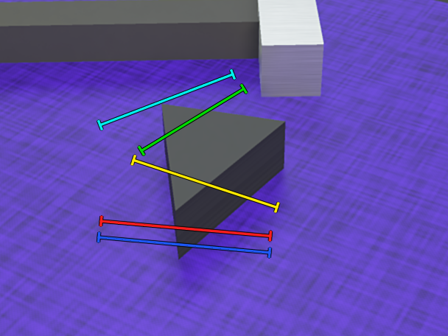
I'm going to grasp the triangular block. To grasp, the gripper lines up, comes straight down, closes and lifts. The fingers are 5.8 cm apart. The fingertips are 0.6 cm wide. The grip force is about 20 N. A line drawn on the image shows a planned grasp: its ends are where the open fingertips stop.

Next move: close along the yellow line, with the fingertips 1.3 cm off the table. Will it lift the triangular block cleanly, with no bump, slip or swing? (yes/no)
yes
